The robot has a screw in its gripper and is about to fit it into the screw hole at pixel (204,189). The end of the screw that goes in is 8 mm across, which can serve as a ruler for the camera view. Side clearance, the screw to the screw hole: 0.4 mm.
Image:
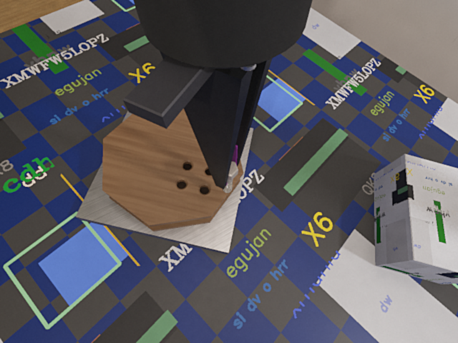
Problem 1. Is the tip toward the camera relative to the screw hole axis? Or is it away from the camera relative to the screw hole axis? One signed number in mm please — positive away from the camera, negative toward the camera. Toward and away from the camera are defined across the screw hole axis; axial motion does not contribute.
-2.6

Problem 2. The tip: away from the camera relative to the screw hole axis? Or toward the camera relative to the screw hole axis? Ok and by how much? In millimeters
Toward, 2.6 mm

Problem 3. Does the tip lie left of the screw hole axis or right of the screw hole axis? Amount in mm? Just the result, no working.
Right, 18.8 mm

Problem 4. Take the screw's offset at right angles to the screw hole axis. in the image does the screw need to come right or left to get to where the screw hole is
left

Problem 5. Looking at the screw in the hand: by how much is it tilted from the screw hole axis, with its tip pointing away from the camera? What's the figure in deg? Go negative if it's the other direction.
-5
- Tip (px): [227, 188]
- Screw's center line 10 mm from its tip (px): [227, 182]
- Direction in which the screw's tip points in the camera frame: [-0.03, 0.53, 0.85]
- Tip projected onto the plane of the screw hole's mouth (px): [225, 195]
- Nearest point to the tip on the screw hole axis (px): [205, 181]
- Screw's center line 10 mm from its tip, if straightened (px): [228, 184]
